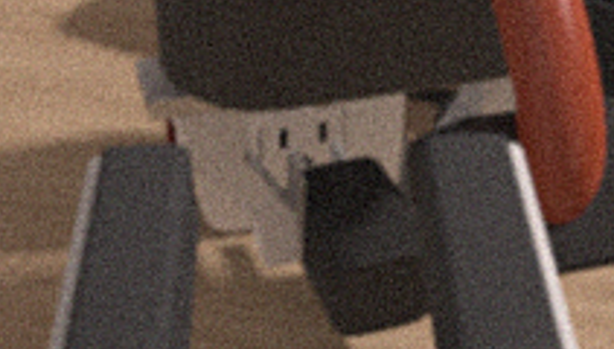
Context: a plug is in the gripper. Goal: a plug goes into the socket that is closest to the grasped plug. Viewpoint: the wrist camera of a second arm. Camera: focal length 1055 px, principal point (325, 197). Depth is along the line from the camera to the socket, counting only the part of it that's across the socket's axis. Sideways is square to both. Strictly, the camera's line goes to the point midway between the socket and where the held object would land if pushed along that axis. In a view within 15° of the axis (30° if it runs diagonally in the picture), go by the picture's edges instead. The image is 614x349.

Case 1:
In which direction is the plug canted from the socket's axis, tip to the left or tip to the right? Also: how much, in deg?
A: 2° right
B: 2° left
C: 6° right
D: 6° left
B
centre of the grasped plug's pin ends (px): (312, 162)
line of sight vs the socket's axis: 40°
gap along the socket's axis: 8.7 mm
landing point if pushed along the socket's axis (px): (303, 146)
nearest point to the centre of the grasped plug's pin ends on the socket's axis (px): (311, 165)
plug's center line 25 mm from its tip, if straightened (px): (338, 212)
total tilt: 2°
